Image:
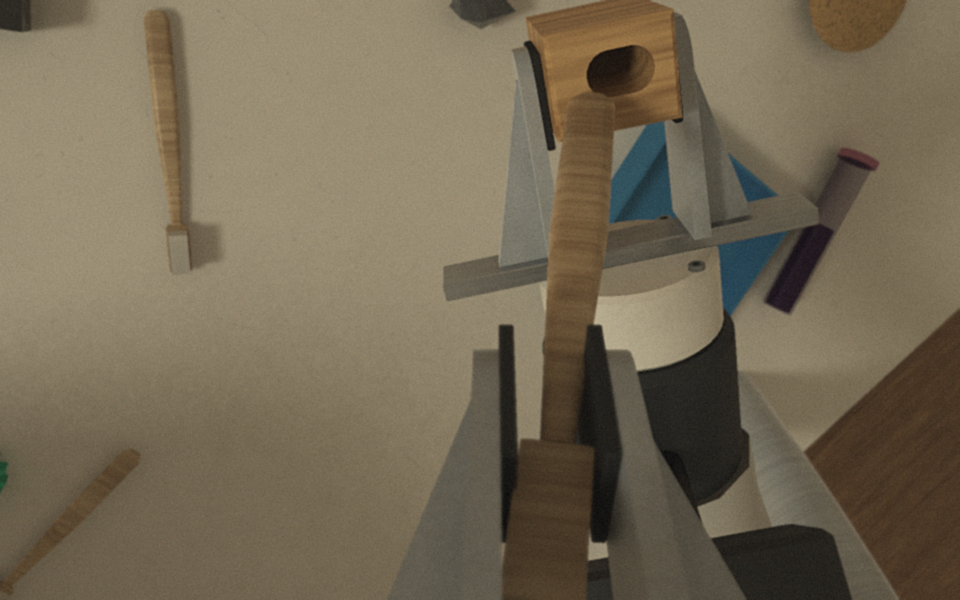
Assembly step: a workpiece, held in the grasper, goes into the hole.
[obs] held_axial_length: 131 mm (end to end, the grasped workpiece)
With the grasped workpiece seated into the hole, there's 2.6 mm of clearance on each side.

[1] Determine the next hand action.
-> Swing the workpiece's back end 10.8° right and 17.8° toward the top of the picture, pivoting on its leading end. Twist it 11.6° counterclockwise, as seen from its back end. Move the workpiece 6.9 mm right and 6.5 mm toward the top of the picture. Then push it straight in.

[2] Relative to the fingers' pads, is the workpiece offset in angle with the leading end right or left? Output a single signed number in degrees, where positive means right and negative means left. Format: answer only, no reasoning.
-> 8.4

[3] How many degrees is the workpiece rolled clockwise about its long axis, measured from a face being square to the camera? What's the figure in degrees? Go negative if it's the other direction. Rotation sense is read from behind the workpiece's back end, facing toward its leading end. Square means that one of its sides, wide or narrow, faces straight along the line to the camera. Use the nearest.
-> 0.0

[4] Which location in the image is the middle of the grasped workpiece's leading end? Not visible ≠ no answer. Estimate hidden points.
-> [591, 99]

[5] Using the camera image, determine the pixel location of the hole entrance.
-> [620, 71]

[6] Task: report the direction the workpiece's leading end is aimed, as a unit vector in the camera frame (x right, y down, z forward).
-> [0.16, -0.69, 0.71]

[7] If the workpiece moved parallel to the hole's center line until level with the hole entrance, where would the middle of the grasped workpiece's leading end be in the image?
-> [591, 98]
